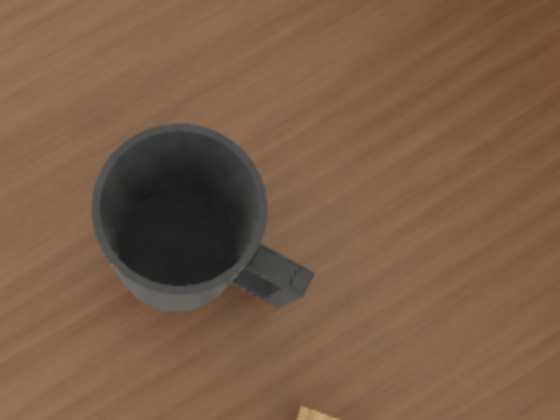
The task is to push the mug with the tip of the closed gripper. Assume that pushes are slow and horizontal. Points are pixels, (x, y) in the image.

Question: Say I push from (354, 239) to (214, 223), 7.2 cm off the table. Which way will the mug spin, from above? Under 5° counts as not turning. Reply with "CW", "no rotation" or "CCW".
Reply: no rotation
